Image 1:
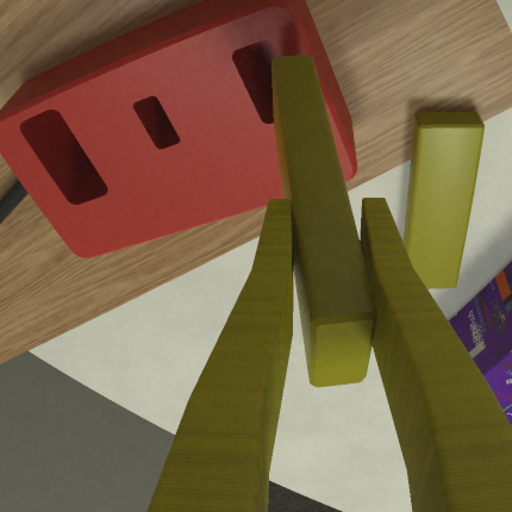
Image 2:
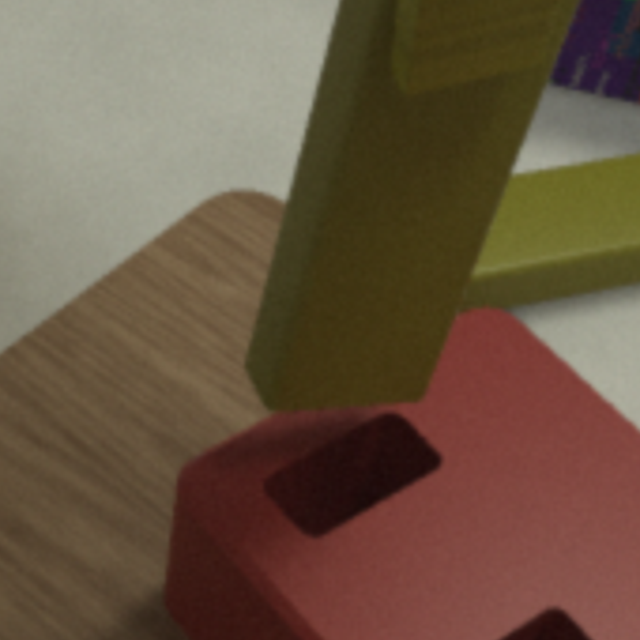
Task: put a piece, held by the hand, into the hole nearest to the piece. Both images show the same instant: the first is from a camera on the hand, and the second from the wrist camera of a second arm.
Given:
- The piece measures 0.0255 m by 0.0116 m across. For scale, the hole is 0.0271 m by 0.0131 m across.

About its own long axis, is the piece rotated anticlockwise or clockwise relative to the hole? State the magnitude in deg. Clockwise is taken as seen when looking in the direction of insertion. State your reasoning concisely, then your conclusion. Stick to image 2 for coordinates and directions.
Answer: Across its tip, its midline runs from (258, 390) to (405, 380)
Matched to the hole, that would run from (272, 409) to (390, 363)
So it's rolled about 20° clockwise
Final answer: 20 deg clockwise
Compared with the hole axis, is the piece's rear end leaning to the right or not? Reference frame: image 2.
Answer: yes
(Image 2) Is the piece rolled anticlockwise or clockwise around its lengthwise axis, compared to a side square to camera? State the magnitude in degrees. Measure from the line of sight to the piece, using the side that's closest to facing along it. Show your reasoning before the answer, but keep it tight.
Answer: Across its tip, its midline runs from (258, 390) to (405, 380)
Square to the camera, that would run from (255, 361) to (410, 409)
So it's rolled about 32° anticlockwise
Final answer: 32 deg anticlockwise
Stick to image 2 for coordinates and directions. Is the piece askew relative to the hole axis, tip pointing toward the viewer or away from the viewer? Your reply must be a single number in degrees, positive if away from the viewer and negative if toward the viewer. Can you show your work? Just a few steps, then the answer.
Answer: Tip at (333, 385)
30 mm back along its center line: (391, 206)
If it were straight, that would be at (371, 228)
The difference has a component of 29.1 px away from the viewer
At about 5.35 px/mm, that's 29.1 / 5.35 = 5.4 mm
Its rear end leans asin(5.4 / 30) = 10° that way, so its tip points toward the viewer
Final answer: -10
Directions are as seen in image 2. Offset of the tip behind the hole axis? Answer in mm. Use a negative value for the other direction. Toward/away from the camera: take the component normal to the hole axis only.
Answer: +5.8
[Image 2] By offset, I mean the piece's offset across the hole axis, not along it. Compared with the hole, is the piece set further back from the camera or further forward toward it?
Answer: Further back
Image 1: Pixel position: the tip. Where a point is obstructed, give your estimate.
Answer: (292, 92)
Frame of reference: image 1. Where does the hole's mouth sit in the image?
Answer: (266, 83)
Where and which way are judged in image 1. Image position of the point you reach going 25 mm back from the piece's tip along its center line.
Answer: (303, 148)
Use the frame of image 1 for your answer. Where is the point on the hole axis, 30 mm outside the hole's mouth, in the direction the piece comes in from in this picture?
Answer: (259, 133)
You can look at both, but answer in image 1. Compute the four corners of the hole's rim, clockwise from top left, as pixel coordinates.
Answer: (229, 52), (269, 37), (302, 113), (263, 126)
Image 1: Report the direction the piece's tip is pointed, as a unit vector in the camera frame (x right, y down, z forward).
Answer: [-0.11, -0.69, 0.71]
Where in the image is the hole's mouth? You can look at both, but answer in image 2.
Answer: (353, 472)
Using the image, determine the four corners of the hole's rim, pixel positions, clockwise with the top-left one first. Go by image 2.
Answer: (255, 482), (393, 406), (449, 462), (310, 543)
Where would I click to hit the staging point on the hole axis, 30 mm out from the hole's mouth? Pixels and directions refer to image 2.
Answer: (393, 331)
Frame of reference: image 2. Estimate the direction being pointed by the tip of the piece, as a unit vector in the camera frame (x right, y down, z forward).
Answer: [-0.16, 0.64, 0.75]
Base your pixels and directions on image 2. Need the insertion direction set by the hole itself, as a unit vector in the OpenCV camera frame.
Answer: [-0.06, 0.52, 0.85]
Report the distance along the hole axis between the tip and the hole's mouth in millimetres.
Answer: 10.9 mm
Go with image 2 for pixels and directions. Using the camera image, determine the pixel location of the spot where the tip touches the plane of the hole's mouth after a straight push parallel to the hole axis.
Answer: (321, 433)
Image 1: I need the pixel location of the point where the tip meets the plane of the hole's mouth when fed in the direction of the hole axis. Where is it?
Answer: (293, 76)
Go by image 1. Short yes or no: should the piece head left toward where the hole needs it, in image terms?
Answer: Yes
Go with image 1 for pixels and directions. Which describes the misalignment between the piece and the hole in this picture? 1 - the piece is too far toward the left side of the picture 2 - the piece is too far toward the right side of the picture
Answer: 2
